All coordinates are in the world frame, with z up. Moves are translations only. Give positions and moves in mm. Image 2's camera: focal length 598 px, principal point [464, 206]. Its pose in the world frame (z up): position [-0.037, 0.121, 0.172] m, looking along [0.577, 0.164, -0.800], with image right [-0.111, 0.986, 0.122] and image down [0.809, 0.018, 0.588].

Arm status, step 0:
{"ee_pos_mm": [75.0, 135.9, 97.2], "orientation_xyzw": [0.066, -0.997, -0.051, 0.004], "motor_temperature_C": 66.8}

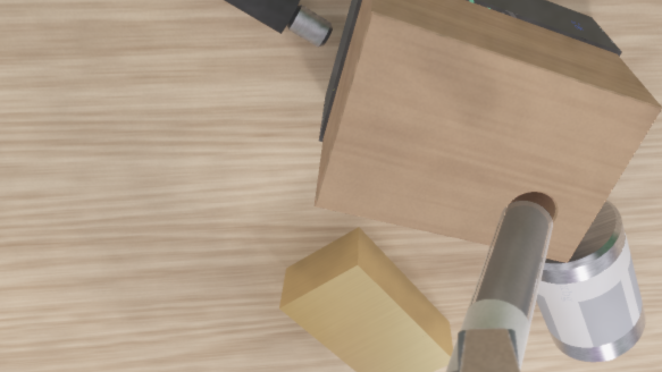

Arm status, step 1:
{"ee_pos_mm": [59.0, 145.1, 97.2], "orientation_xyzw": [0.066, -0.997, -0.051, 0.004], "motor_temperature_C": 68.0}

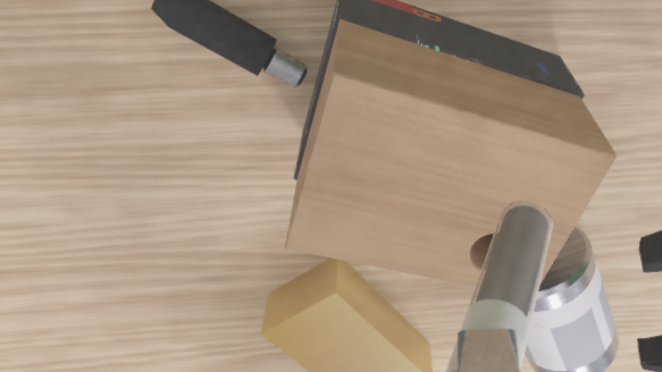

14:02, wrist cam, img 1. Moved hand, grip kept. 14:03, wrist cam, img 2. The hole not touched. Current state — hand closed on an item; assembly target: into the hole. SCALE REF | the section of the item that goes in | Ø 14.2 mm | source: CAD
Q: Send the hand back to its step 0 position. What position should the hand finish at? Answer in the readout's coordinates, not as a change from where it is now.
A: [75.0, 135.9, 97.2]

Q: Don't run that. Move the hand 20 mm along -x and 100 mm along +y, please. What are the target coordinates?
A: [39.0, 245.1, 97.2]

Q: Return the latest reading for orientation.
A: [0.066, -0.997, -0.051, 0.004]
